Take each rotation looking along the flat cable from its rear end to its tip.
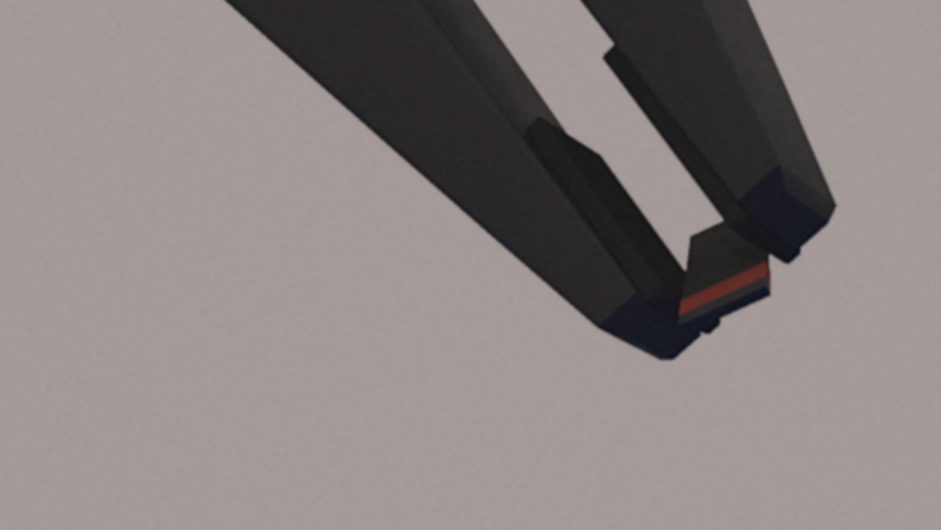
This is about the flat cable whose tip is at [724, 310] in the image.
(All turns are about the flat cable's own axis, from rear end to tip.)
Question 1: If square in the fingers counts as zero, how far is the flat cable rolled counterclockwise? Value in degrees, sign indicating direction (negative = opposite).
+17
